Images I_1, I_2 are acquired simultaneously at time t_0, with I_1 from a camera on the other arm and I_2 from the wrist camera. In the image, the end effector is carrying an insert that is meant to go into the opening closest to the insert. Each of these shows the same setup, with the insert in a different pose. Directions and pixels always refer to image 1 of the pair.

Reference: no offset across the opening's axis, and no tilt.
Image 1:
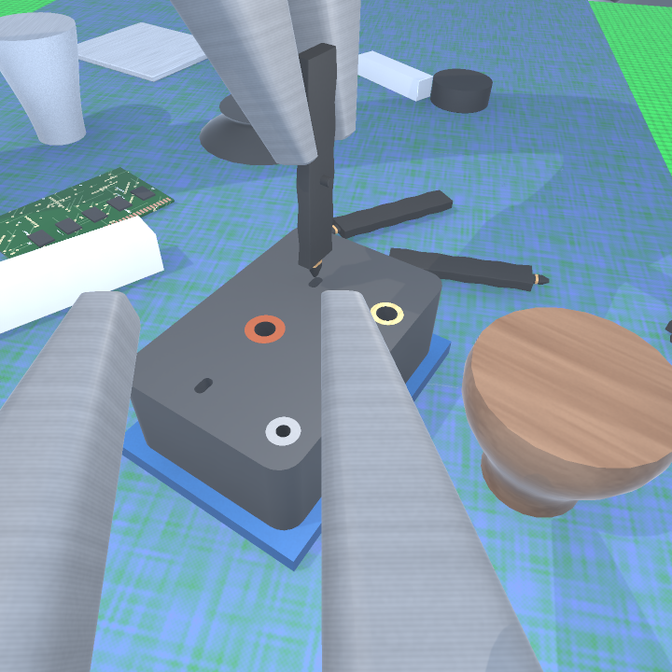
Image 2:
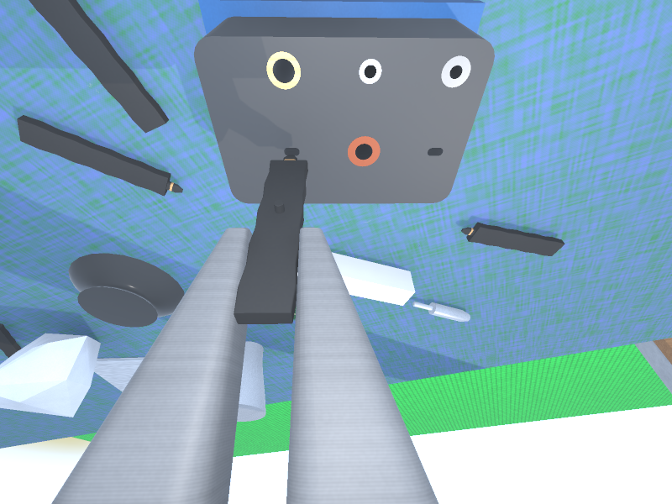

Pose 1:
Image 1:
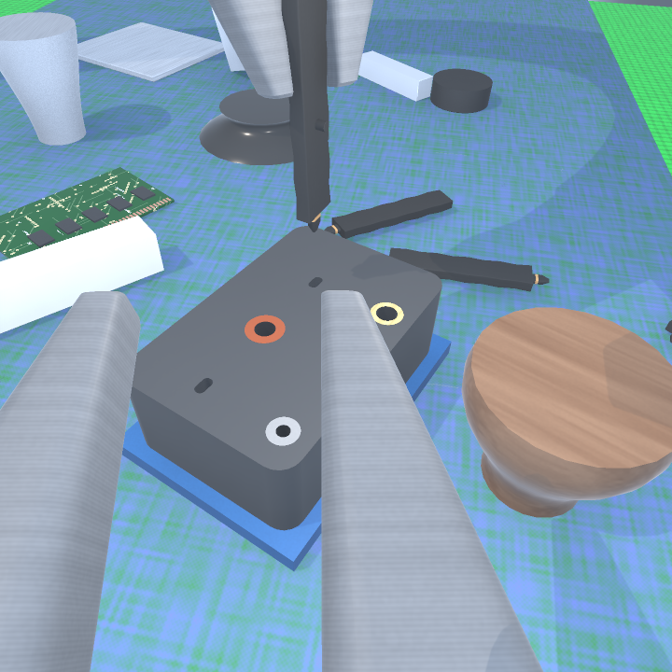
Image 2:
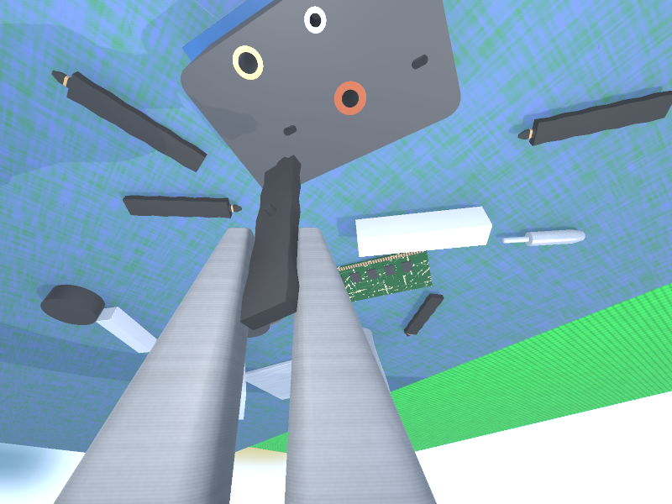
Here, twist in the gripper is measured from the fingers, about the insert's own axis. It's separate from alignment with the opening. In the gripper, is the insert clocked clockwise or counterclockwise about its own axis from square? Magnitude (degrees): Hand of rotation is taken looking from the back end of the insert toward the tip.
Counterclockwise, 31°
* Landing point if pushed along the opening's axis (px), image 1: (314, 277)
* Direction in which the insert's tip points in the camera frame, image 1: [0.01, 0.67, 0.74]
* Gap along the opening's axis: 19.2 mm

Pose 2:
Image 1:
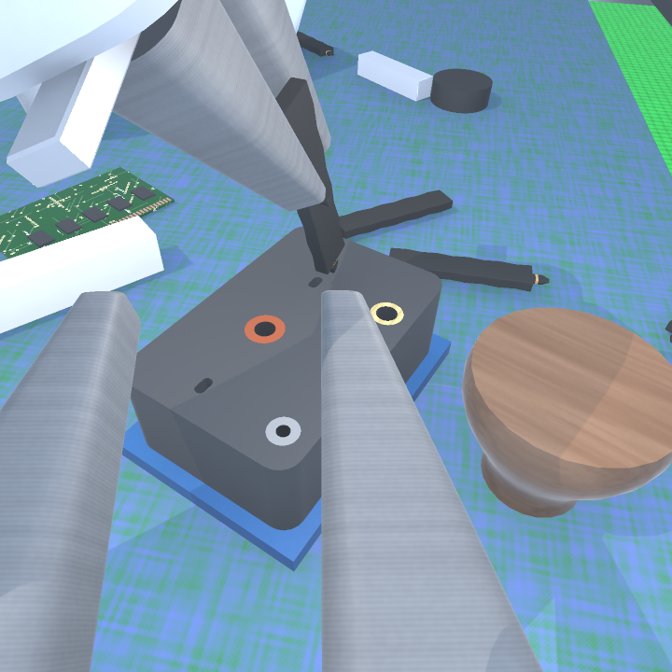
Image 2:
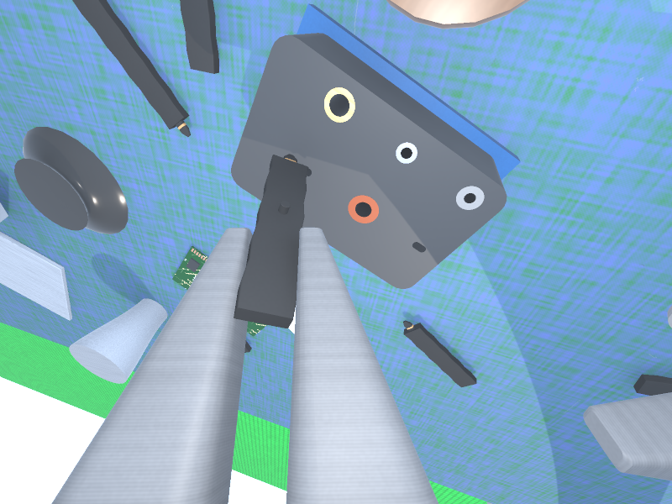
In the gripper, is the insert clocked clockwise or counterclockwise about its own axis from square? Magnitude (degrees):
Clockwise, 22°
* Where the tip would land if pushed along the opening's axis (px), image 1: (333, 275)
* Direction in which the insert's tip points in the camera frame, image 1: [0.15, 0.48, 0.86]
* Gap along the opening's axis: 1.9 mm
